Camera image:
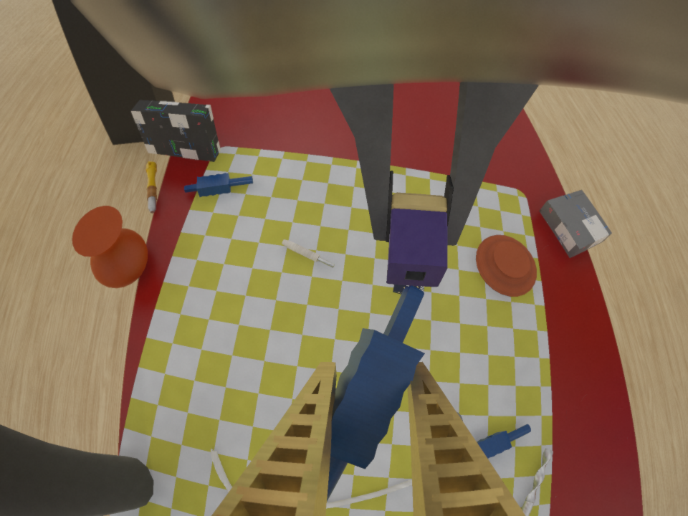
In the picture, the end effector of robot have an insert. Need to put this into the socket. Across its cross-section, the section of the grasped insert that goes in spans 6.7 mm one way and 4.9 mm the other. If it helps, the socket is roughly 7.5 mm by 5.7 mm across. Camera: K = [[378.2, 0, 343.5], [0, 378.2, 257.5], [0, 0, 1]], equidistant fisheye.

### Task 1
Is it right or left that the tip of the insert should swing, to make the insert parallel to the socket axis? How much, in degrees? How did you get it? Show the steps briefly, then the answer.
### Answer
Tip at (414, 289)
50 mm back along its center line: (344, 437)
If it were straight, that would be at (402, 456)
The difference has a component of 61.1 px left
At about 3.44 px/mm, that's 61.1 / 3.44 = 17.8 mm
Its back end leans asin(17.8 / 50) = 21° that way, so its tip points right
=> 21° left

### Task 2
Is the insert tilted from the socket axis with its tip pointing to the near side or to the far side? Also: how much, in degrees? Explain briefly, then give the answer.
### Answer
If it were straight, the insert would be seen about 72° from end-on
It's seen about 78° from end-on
Its back end leans 78 - 72 = 6° to the far side, so its tip points to the near side
=> 6° to the near side

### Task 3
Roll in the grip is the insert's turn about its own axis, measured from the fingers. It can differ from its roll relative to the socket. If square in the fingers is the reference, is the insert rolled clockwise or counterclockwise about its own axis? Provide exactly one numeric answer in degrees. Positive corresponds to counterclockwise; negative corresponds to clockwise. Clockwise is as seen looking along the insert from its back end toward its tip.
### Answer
-13

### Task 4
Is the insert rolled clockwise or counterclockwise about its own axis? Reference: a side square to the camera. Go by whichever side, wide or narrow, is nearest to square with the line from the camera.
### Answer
Clockwise

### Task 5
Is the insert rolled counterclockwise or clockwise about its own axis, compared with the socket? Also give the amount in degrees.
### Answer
15° clockwise

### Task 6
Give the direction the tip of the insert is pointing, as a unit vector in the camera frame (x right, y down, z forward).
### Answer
[0.43, -0.88, 0.20]

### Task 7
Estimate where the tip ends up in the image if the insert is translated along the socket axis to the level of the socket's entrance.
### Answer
(415, 275)
